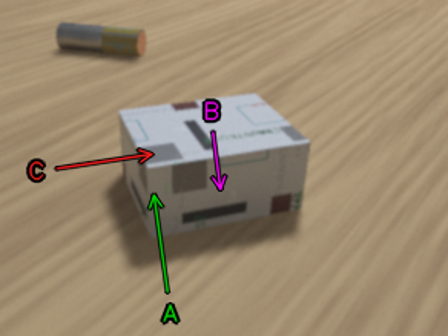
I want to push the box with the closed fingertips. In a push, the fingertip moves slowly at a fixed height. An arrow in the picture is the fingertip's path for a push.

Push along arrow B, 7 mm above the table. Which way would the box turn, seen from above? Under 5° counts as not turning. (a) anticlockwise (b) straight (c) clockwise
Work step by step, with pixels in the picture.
The push goes from [213, 132] to [220, 188].
In the picture, it goes mostly down.
The center of mass is at [208, 158]. Projected to the push's height, it's at [207, 177].
The push's line passes right of the center of mass.
Pushing down, right of the center of mass, turns it clockwise.
Answer: c
